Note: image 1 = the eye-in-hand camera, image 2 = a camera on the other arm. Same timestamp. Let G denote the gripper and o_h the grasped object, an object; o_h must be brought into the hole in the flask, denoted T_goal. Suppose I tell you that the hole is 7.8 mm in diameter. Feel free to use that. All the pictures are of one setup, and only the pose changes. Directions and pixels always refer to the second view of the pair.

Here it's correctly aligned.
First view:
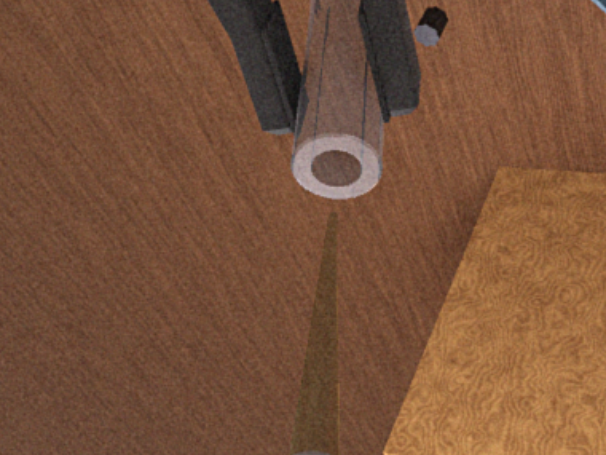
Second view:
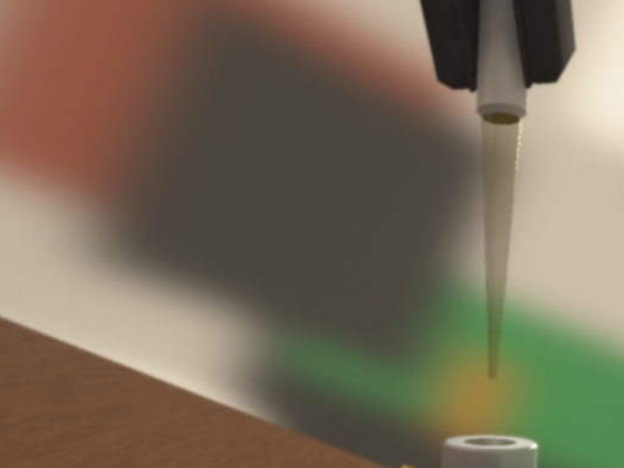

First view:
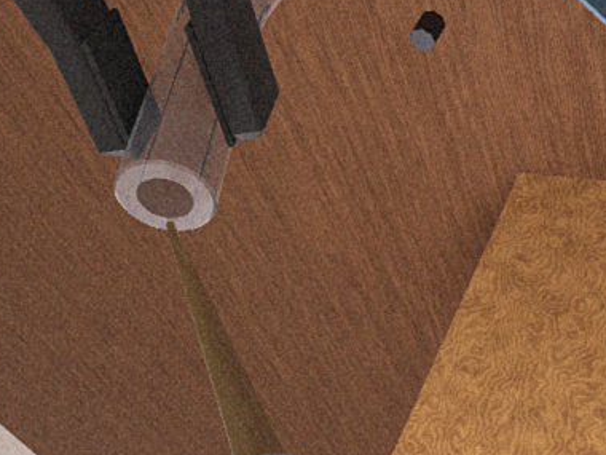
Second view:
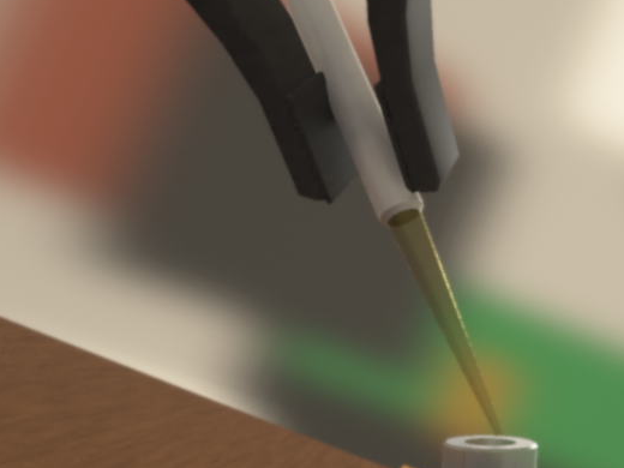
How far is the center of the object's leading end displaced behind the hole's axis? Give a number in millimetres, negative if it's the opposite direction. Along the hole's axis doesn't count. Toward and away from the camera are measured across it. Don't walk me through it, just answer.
5
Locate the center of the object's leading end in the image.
(499, 435)
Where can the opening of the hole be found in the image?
(490, 441)

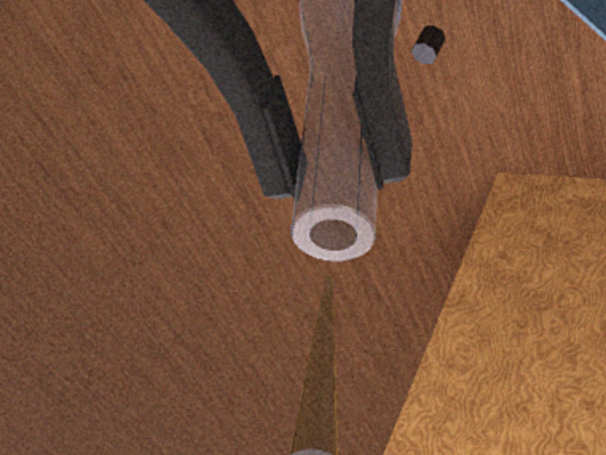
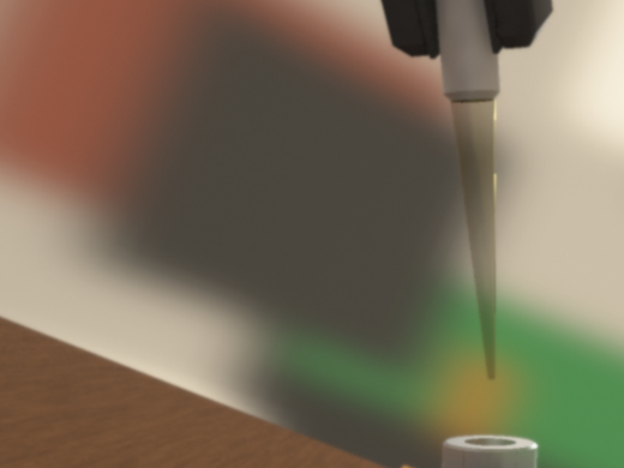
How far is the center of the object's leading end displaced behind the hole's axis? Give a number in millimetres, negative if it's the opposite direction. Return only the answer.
-1
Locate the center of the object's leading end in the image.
(491, 378)
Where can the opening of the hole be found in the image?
(490, 441)

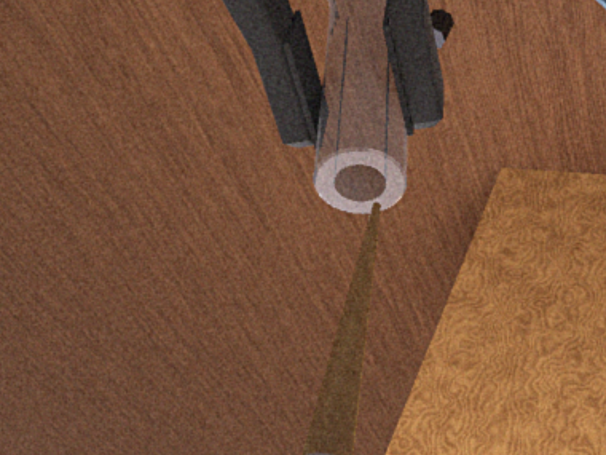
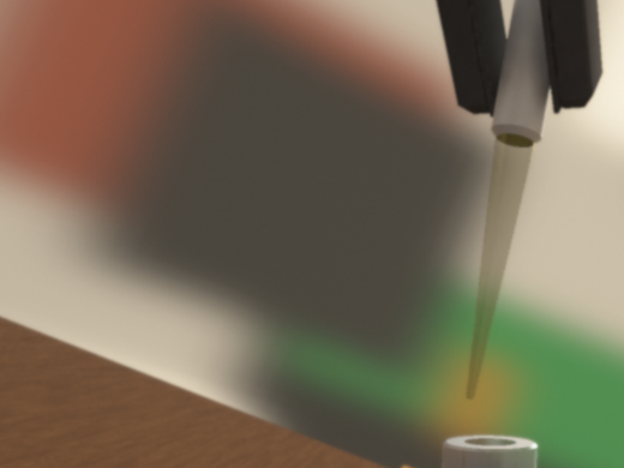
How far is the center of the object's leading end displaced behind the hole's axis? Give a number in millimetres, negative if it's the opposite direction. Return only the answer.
-2
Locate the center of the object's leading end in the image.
(469, 398)
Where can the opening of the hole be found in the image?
(490, 441)
